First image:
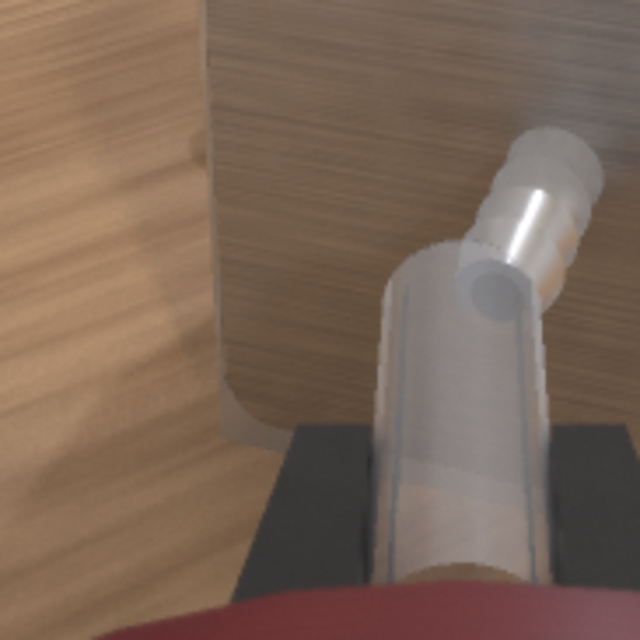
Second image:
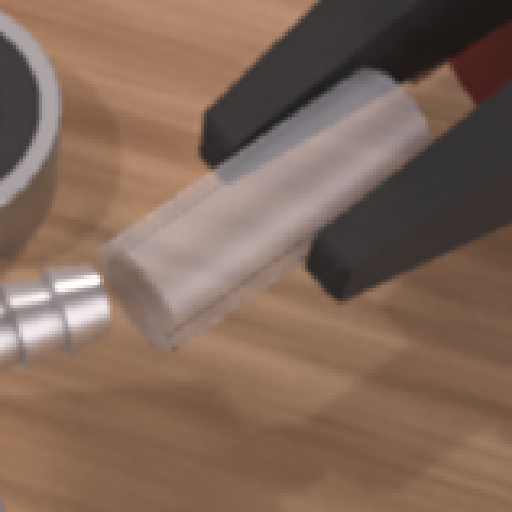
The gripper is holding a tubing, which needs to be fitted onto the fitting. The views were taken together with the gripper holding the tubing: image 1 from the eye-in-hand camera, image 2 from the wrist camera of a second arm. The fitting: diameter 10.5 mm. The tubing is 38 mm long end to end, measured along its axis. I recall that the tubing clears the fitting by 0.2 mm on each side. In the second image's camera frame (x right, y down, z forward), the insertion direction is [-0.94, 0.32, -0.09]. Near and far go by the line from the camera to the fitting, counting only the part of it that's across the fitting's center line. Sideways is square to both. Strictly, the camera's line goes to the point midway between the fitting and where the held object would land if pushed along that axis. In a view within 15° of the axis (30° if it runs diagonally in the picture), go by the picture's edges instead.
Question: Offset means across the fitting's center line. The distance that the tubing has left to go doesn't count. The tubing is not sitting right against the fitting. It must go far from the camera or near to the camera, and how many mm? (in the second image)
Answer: Far from the camera, by 2 mm.
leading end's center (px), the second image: (137, 300)
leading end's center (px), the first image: (461, 306)

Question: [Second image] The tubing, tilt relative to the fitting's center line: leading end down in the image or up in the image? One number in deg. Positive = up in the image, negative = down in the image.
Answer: -16

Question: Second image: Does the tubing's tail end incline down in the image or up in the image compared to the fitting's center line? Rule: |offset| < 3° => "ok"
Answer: up

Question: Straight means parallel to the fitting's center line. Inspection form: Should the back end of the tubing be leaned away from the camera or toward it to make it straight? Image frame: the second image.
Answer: The back end should be leaned 7° toward the camera.

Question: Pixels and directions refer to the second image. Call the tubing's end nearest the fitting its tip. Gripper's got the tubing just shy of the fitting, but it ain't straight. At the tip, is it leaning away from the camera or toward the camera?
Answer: Toward
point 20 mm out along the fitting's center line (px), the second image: (261, 246)

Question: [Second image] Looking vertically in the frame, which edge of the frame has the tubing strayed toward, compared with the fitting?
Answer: The bottom edge
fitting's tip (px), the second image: (98, 299)
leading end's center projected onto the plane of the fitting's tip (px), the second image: (106, 310)
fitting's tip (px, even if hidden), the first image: (496, 297)
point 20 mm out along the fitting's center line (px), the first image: (428, 445)
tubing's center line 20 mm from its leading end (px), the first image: (461, 465)
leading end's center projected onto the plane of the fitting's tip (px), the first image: (473, 281)
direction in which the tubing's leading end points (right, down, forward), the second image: [-0.80, 0.58, -0.17]
